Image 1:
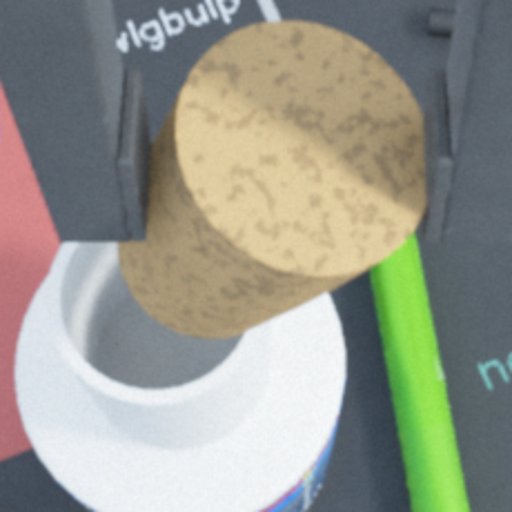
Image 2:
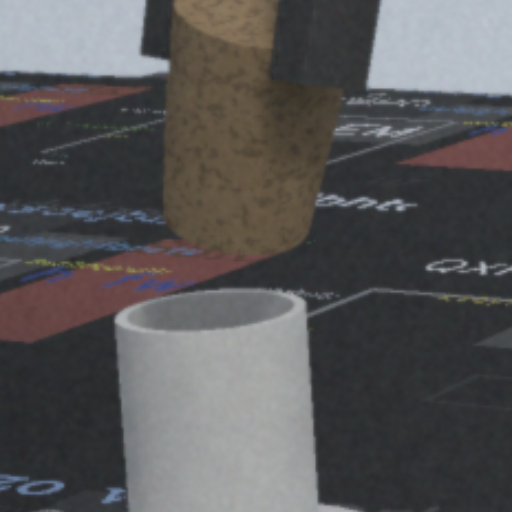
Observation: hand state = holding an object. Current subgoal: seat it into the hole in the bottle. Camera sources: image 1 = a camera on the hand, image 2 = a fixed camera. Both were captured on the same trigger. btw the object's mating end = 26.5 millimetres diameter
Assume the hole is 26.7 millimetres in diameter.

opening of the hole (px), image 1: (157, 294)
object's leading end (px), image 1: (206, 249)
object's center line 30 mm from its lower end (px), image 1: (286, 167)
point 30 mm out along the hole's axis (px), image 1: (133, 224)
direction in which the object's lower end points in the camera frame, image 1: [-0.34, 0.33, 0.88]
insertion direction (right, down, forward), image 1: [0.00, 0.34, 0.94]
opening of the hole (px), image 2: (211, 310)
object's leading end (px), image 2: (236, 220)
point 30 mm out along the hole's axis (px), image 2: (198, 129)
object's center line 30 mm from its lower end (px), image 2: (260, 51)
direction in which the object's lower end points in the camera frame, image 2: [-0.22, 0.90, 0.38]
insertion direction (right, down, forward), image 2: [0.03, 0.99, 0.16]
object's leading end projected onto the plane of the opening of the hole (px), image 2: (243, 316)
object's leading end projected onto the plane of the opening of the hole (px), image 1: (213, 284)
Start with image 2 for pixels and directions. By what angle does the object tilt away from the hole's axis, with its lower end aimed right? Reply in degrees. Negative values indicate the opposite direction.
-10
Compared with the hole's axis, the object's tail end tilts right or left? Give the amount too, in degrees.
right, 10°
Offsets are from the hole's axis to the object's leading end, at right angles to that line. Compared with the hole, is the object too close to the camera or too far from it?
Too close
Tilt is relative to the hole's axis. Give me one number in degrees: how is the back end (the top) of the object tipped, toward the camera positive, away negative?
+17°
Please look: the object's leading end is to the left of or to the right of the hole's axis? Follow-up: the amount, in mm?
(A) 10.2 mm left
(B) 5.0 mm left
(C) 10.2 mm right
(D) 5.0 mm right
D
